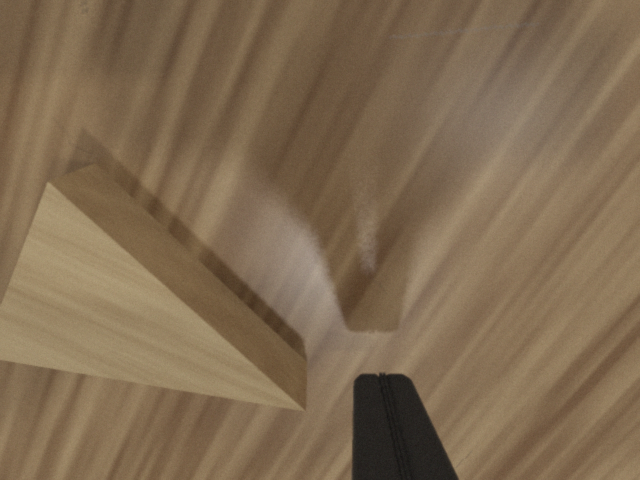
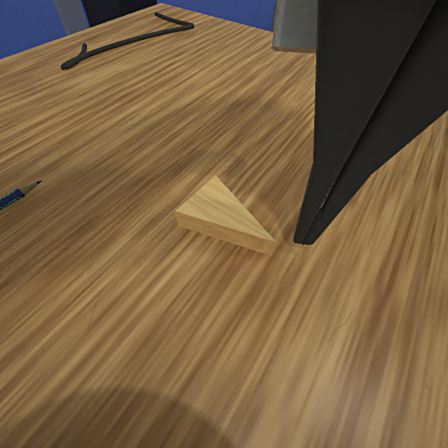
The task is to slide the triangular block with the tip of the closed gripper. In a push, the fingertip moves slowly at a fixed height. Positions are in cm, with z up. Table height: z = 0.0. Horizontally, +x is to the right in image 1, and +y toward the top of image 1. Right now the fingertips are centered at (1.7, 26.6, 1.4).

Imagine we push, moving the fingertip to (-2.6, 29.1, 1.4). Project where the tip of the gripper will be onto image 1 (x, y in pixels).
(180, 285)

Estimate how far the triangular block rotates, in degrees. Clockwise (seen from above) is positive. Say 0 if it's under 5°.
0
